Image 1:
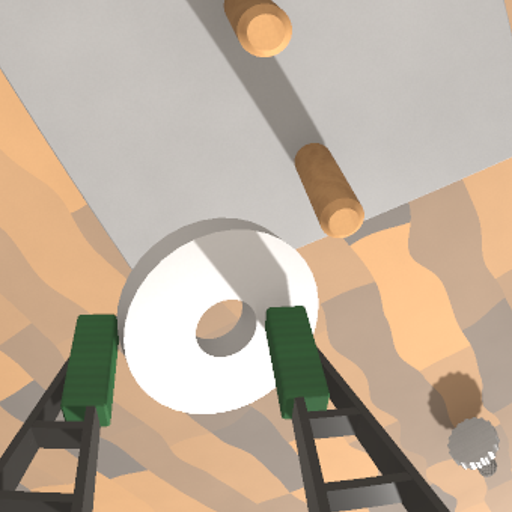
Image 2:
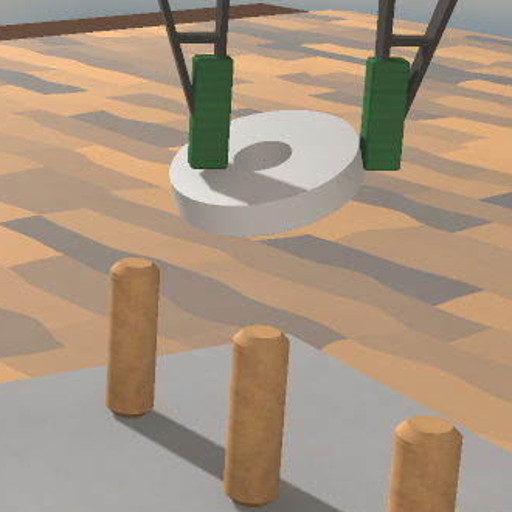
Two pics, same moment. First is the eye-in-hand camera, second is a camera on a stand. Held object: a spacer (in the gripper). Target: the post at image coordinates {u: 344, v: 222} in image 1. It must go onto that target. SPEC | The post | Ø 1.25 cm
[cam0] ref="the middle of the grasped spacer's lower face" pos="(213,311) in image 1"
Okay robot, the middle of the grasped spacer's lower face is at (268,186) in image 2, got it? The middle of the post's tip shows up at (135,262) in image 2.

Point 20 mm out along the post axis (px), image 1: (365,266)
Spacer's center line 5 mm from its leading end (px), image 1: (220,320)
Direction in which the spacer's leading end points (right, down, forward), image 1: [-0.30, -0.32, 0.90]
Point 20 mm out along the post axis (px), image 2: (138,185)
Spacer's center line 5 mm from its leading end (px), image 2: (265,169)
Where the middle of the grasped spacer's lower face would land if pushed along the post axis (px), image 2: (264,246)
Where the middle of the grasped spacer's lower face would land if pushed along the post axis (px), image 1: (210,273)

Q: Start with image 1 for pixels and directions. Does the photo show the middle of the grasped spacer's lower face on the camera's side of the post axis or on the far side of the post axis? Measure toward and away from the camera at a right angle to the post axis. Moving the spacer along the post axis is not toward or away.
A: Far side

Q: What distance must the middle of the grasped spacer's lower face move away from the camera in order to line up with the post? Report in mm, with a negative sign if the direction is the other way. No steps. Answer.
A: -4.2

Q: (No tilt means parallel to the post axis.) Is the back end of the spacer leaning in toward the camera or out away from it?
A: toward

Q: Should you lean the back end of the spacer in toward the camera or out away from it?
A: away

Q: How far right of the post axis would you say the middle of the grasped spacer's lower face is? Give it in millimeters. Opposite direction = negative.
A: -38.4

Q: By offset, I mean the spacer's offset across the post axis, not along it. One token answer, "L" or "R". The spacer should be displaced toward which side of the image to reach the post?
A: R

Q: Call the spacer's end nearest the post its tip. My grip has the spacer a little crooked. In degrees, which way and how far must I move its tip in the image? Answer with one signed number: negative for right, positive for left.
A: -19°

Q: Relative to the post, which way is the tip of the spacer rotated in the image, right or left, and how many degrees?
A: Left, 19 degrees
